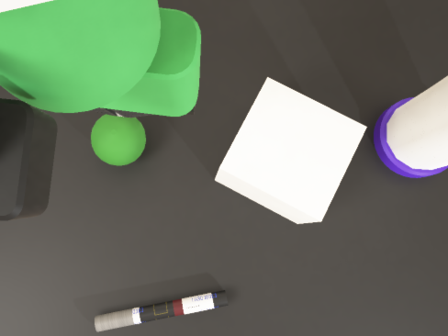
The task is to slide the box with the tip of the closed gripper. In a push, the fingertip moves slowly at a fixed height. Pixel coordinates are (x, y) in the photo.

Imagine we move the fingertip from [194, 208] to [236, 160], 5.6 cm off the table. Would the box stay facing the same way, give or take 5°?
No.
